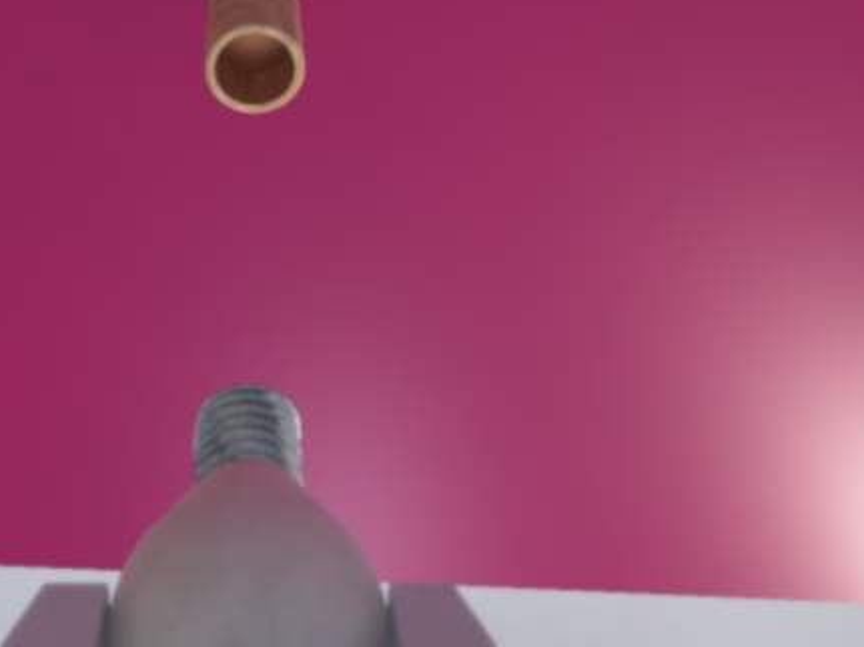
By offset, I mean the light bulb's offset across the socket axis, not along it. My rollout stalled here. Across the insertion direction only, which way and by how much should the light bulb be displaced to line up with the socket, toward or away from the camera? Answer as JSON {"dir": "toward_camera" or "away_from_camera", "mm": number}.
{"dir": "toward_camera", "mm": 12}
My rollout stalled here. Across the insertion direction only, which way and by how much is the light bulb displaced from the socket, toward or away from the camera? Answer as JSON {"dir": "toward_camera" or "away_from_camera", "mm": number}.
{"dir": "away_from_camera", "mm": 12}
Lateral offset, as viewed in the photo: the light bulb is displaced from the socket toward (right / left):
Left
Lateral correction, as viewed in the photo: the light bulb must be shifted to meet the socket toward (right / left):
Right
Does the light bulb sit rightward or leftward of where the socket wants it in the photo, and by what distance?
Leftward, 1 mm
